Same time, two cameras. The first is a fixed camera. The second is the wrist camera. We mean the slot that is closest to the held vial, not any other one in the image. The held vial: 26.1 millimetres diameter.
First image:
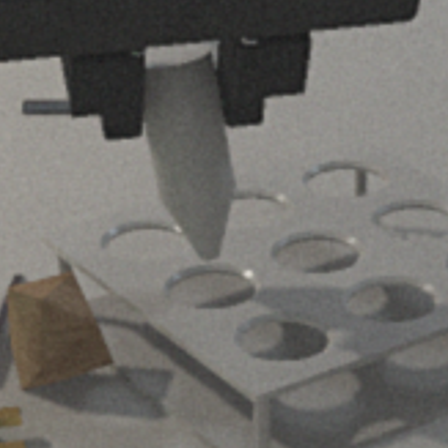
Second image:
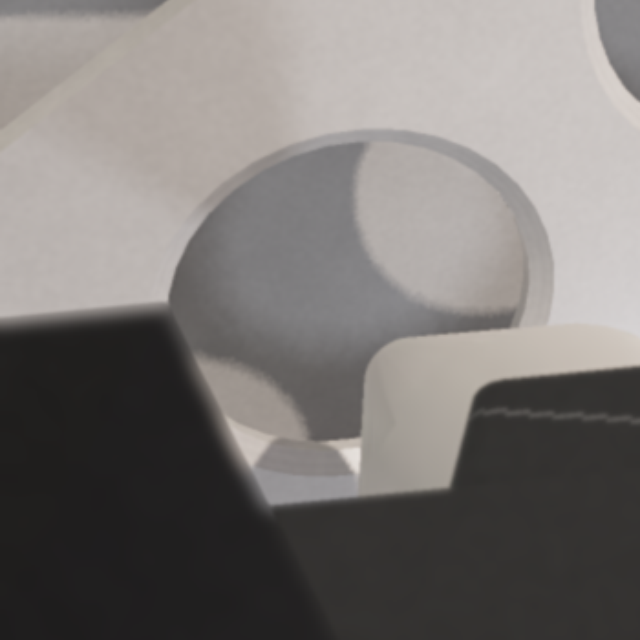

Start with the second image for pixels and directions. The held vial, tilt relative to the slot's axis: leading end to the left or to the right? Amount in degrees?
8.9 deg left

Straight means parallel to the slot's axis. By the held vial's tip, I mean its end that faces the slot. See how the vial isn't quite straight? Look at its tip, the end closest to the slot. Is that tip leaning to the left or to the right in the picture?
Left
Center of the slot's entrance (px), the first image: [212, 286]
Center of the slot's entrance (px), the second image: [364, 311]

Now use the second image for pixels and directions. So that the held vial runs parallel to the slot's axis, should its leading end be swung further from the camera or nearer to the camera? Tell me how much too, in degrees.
5.4 deg nearer

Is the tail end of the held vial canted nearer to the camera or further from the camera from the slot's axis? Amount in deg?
5.4 deg nearer
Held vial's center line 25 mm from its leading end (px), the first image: [196, 187]
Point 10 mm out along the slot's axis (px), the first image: [211, 259]
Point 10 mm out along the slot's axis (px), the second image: [400, 373]
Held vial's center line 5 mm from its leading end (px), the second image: [431, 400]
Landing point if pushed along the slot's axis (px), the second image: [365, 308]
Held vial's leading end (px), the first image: [210, 257]
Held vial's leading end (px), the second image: [405, 376]
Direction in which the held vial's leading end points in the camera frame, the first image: [0.16, 0.88, 0.45]
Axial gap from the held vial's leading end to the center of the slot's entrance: 11 mm
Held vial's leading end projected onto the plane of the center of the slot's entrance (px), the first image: [211, 285]
